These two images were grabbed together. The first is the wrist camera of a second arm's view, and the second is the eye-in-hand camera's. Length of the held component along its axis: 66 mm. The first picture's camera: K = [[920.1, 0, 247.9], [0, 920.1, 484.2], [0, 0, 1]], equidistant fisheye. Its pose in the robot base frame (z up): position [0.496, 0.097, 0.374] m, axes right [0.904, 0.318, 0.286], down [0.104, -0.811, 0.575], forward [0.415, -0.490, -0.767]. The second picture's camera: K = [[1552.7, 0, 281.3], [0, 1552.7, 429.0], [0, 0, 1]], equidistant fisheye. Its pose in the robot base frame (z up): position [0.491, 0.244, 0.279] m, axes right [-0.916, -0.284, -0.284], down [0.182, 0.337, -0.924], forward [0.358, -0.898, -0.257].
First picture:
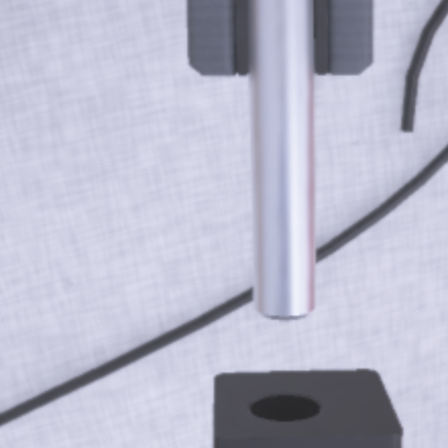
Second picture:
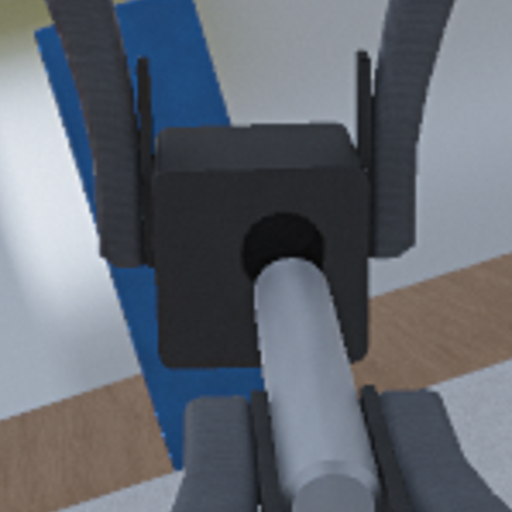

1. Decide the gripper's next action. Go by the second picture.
It's lined up and straight, so push it straight in.

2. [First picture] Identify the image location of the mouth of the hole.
(285, 406)

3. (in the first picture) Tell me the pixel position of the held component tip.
(284, 313)

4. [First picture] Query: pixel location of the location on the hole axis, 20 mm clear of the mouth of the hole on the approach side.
(284, 296)

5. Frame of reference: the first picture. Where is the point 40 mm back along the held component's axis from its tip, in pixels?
(281, 74)

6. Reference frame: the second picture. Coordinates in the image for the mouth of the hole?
(283, 254)

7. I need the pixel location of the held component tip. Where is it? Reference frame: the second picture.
(290, 291)

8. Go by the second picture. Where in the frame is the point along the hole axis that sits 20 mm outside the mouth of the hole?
(292, 298)

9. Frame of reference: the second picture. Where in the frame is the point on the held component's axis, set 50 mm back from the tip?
(320, 444)

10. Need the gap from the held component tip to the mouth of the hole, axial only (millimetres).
17 mm

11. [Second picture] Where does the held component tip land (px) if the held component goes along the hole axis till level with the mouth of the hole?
(283, 254)

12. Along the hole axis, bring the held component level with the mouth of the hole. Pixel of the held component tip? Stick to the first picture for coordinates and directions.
(285, 406)
